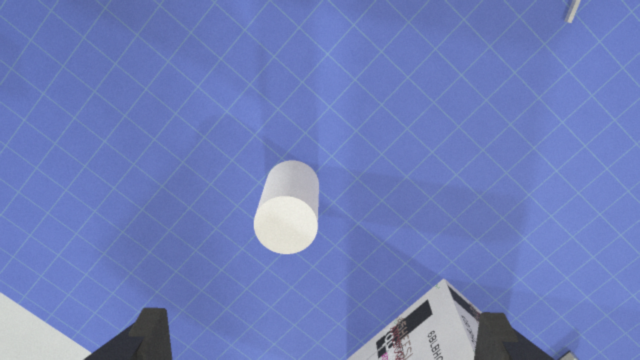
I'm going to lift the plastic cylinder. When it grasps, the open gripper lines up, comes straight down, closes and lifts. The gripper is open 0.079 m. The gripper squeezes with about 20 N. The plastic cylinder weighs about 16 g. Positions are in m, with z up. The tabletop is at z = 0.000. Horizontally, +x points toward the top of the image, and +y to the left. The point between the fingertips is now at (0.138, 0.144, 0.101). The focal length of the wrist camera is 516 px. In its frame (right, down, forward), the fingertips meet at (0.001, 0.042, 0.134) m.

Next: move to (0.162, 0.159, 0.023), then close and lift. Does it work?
No

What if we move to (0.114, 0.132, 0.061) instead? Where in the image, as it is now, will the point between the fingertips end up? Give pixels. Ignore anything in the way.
(358, 324)
